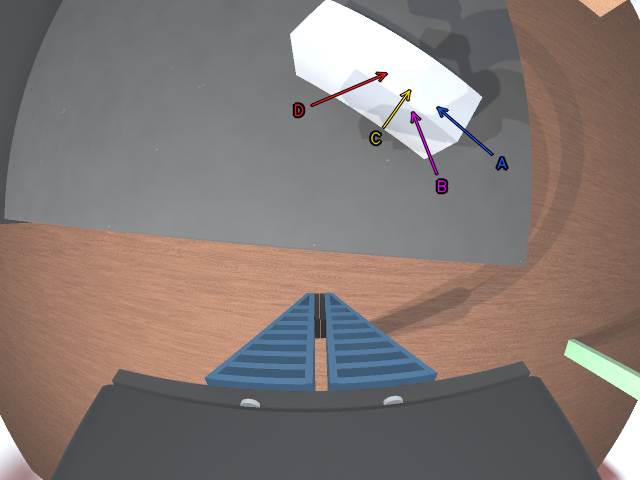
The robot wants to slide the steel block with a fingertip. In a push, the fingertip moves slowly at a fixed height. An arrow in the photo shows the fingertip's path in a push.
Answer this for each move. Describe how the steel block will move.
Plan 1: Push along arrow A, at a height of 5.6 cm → It slides along with almost no turn.
